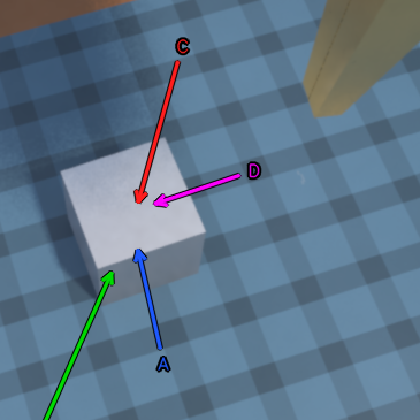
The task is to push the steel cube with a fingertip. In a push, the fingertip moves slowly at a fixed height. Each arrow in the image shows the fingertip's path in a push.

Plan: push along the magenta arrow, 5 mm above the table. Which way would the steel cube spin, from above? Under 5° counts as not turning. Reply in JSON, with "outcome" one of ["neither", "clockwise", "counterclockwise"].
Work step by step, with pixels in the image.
The push goes from (238, 175) to (156, 203).
In the image, it goes mostly left.
The center of mass is at (132, 224). Projected to the push's height, it's at (132, 238).
The push's line passes above the center of mass.
Pushing left, above the center of mass, turns it counterclockwise.
Answer: {"outcome": "counterclockwise"}
